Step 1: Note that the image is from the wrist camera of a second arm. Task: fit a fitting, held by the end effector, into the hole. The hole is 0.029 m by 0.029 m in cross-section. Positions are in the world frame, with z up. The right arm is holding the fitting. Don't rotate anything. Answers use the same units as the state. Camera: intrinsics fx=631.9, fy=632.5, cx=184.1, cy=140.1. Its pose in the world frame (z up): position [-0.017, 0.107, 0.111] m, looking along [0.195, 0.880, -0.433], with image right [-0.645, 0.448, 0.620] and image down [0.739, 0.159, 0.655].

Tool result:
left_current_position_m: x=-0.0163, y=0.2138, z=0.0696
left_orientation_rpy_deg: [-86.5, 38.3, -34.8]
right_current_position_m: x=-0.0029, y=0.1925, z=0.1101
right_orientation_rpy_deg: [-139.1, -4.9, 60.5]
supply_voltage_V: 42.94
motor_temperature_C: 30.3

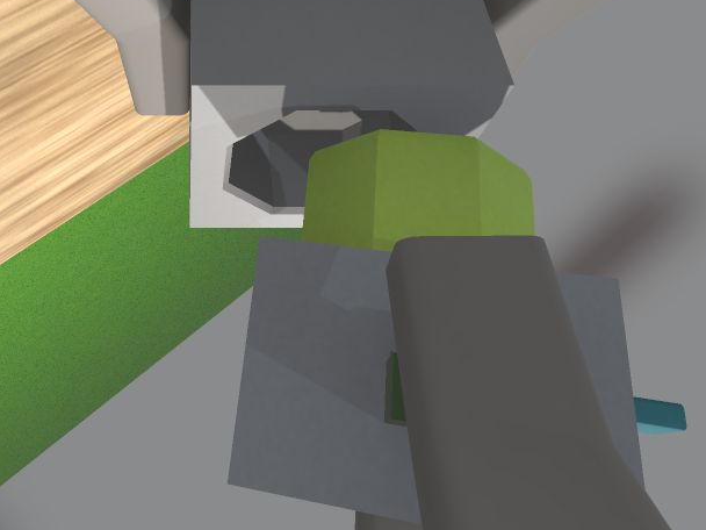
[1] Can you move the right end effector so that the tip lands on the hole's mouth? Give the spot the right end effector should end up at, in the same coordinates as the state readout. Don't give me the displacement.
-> x=0.0049, y=0.1969, z=0.0992
